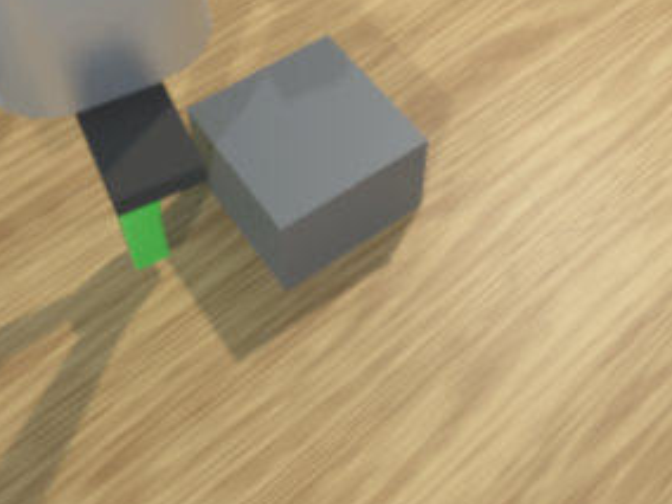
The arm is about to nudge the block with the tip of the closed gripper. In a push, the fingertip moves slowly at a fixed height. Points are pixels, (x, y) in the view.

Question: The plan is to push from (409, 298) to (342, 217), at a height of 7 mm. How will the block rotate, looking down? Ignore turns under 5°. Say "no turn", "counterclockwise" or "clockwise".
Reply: no turn

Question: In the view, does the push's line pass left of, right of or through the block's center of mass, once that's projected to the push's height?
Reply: Through it

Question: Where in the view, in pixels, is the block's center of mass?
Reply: (307, 158)

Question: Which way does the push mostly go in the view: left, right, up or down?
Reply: up
